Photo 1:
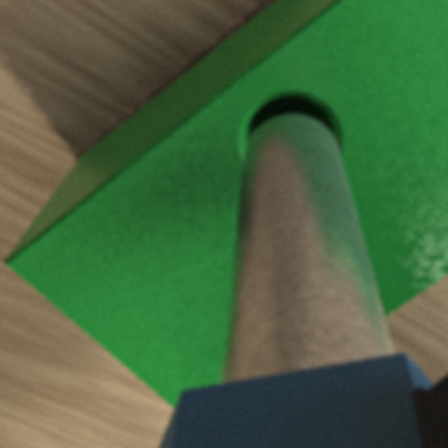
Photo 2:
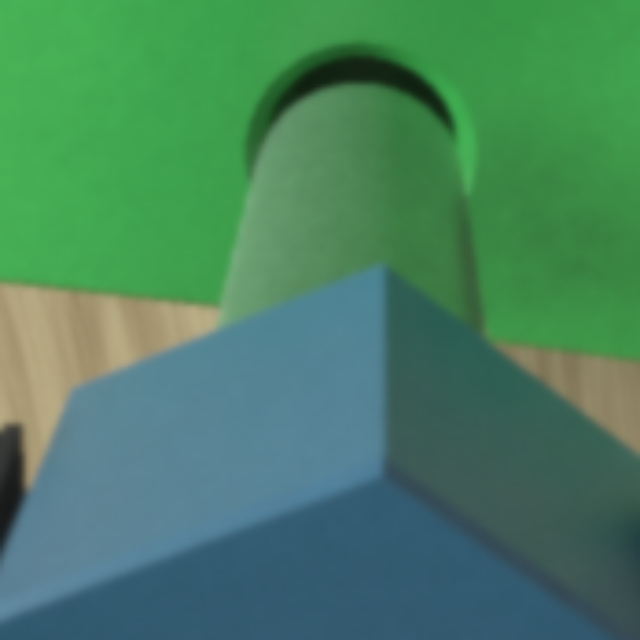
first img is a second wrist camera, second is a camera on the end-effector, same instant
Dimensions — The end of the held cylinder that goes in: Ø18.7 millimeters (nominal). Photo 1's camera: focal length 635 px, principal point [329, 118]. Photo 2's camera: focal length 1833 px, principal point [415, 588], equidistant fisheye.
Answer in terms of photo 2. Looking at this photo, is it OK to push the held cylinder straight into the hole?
Yes. It's lined up and straight, so push it straight in.
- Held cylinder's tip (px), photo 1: [292, 160]
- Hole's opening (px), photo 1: [290, 140]
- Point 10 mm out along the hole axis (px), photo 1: [292, 159]
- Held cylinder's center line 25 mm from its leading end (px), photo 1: [297, 222]
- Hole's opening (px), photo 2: [360, 155]
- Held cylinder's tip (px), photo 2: [359, 185]
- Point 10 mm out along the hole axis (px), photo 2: [358, 183]
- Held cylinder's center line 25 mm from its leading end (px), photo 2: [354, 271]
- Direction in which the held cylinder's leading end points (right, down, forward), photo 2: [-0.02, -0.47, 0.88]
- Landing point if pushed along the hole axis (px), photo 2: [360, 156]
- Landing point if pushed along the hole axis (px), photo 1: [290, 140]
